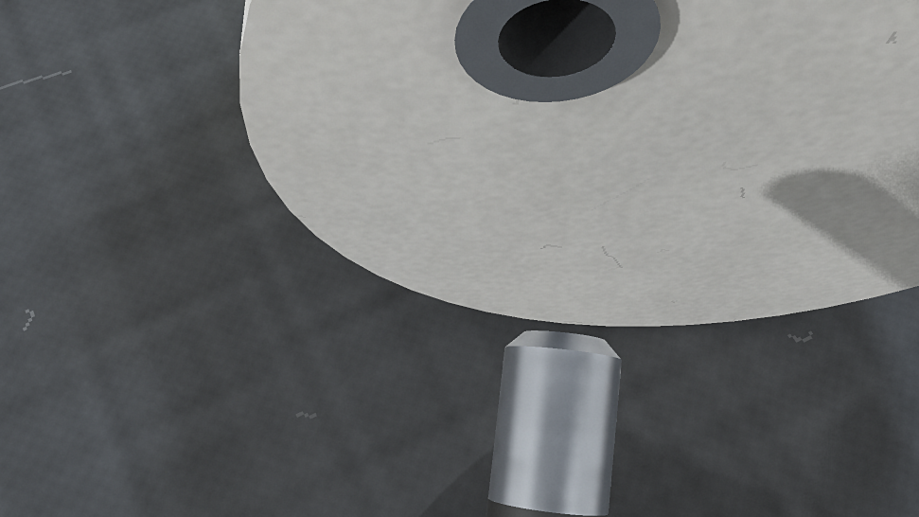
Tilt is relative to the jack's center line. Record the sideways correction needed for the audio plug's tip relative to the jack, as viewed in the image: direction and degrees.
Left, 10°

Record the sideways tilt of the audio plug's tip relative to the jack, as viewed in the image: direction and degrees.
Right, 10°

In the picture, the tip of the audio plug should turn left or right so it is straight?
left

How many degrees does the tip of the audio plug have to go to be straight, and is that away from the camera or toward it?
15°, away from the camera

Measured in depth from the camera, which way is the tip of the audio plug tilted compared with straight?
Toward the camera

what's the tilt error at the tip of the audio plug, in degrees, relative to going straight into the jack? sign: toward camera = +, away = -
+15°

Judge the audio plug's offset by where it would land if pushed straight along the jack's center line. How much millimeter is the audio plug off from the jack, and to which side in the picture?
0.9 mm to the left

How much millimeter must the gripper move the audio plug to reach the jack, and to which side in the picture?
0.9 mm to the right

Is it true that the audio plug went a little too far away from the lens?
Yes

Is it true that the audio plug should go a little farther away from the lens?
No

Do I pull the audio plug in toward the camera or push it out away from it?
Pull it in toward the camera, 5.0 mm.
